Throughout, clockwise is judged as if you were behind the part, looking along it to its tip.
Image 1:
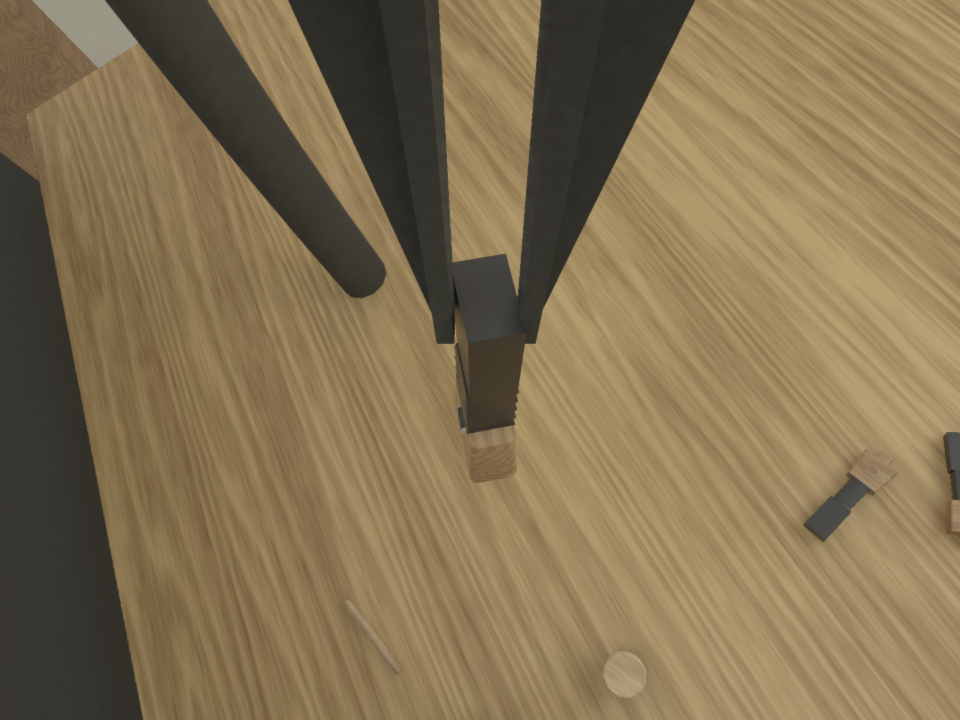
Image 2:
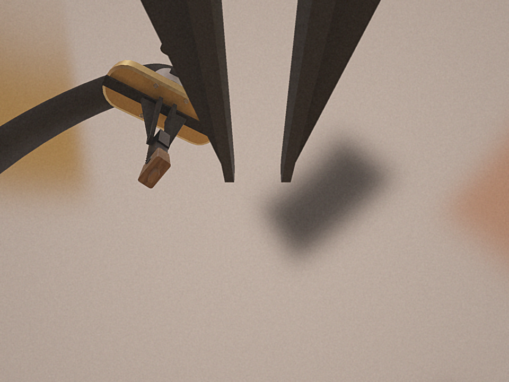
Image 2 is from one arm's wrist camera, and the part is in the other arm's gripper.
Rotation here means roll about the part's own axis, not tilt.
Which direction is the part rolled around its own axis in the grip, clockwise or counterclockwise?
Counterclockwise
